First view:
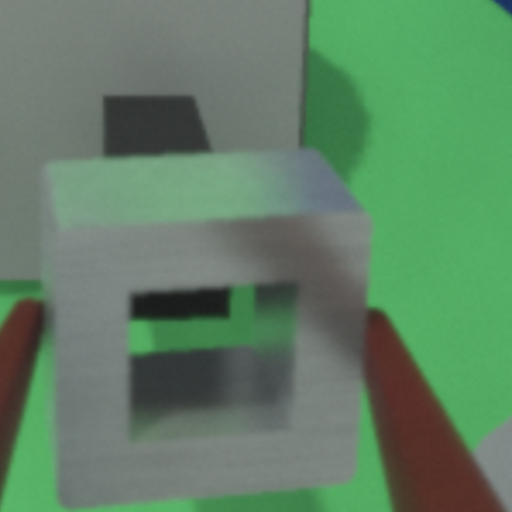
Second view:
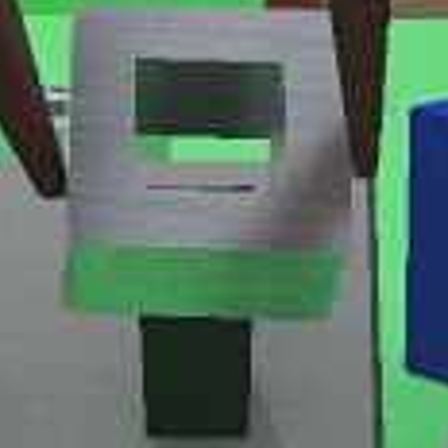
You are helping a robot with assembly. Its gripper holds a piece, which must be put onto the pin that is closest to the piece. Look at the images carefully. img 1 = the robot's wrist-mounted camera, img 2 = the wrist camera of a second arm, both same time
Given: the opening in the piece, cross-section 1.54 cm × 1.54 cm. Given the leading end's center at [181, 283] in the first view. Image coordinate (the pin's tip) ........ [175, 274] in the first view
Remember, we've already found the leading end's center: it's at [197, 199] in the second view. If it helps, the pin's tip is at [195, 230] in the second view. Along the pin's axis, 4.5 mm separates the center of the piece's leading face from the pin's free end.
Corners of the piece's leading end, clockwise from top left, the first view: [39, 161], [322, 147], [310, 394], [44, 415]
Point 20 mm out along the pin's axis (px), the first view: [195, 374]
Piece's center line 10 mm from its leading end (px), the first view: [200, 331]
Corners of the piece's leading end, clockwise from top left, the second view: [67, 81], [327, 90], [333, 323], [61, 313]
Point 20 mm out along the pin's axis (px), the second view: [194, 136]
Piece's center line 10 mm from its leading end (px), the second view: [205, 152]
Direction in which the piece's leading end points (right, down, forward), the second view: [0.01, 0.44, 0.90]
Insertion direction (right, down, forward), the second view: [0.09, 0.44, 0.89]
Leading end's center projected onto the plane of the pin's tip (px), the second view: [197, 219]
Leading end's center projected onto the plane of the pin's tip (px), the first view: [177, 263]
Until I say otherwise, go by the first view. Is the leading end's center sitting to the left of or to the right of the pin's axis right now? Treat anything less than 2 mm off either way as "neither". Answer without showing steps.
neither
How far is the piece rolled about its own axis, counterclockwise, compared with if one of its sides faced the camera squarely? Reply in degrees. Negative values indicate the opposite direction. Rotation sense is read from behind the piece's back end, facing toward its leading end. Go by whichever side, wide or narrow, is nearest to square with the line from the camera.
-20
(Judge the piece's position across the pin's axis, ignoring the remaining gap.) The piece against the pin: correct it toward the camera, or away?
away
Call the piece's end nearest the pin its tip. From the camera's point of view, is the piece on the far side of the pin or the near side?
The near side
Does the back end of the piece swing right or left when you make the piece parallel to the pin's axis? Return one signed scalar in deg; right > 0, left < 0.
-5
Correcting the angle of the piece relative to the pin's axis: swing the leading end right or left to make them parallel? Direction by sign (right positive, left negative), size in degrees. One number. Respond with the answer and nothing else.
+5
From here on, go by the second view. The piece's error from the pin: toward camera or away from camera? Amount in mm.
Away from camera, 1 mm.
